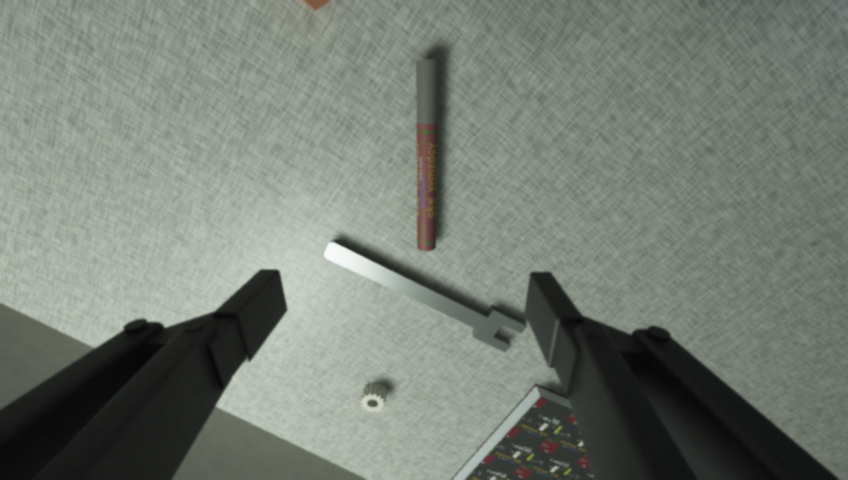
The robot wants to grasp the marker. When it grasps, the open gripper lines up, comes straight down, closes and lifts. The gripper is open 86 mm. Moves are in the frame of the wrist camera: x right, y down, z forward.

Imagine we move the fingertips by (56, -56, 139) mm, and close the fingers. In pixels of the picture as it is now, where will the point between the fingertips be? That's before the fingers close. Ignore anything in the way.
(485, 193)

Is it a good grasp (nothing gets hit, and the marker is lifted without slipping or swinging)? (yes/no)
no

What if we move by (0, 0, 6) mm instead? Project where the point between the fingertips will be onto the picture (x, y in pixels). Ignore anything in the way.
(405, 289)

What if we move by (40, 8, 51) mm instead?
(488, 291)

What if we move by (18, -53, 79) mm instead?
(441, 183)

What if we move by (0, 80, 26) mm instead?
(407, 465)
